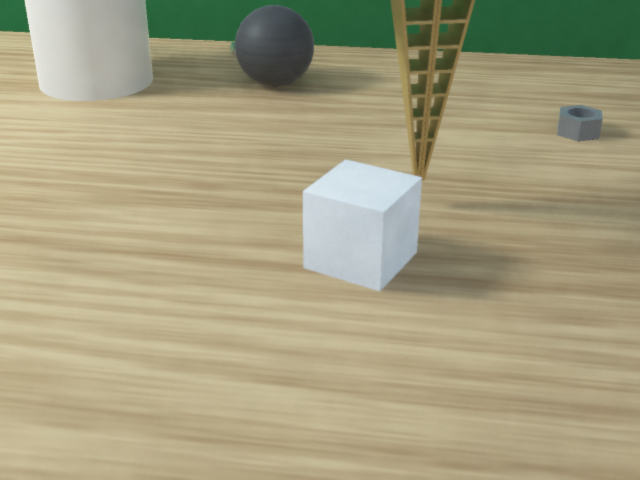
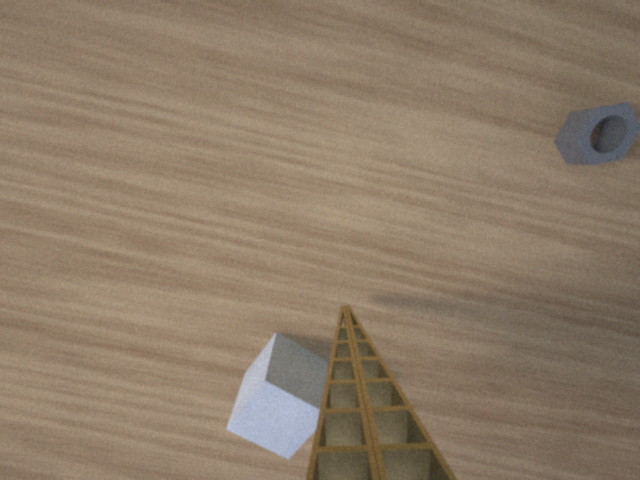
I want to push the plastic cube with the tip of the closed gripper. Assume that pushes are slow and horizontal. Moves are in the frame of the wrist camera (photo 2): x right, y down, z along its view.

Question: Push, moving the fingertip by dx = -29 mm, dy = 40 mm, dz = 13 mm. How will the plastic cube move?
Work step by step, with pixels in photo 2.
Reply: The push goes from [345, 308] to [295, 370].
In photo 2, it goes mostly down.
The center of mass is at [282, 391]. Projected to the push's height, it's at [283, 385].
The push's line passes through the center of mass.
Pushing down, through the center of mass, slides it with almost no turn.
Answer: It slides along with almost no turn.

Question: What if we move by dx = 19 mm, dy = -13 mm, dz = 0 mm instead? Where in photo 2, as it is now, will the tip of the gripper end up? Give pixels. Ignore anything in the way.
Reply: [379, 284]

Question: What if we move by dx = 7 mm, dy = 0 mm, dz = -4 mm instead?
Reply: [358, 310]

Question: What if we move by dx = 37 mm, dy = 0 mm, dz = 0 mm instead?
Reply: [411, 308]

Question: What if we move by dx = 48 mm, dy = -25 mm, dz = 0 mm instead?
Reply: [430, 263]
